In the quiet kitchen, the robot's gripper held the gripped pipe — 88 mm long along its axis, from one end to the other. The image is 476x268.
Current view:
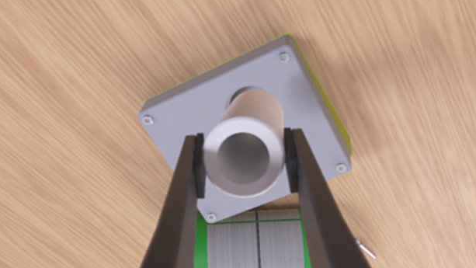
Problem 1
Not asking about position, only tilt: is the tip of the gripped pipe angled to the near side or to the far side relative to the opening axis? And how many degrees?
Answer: 19° to the far side
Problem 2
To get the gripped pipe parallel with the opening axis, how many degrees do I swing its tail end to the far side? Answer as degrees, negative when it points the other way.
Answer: 19
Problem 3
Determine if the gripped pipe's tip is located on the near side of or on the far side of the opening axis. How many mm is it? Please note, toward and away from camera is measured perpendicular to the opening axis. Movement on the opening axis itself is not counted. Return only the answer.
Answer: 19.6 mm to the near side
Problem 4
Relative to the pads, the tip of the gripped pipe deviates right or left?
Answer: Right
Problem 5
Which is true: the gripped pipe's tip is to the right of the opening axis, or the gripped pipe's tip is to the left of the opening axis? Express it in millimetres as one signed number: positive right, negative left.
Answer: 2.7
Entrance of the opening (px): [251, 108]
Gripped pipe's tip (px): [255, 116]
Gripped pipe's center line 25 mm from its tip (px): [253, 125]
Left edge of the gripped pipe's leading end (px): [228, 111]
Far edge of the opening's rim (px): [248, 128]
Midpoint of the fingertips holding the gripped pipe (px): [244, 145]
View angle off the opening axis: 26°
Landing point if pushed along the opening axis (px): [262, 76]
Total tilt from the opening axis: 19°
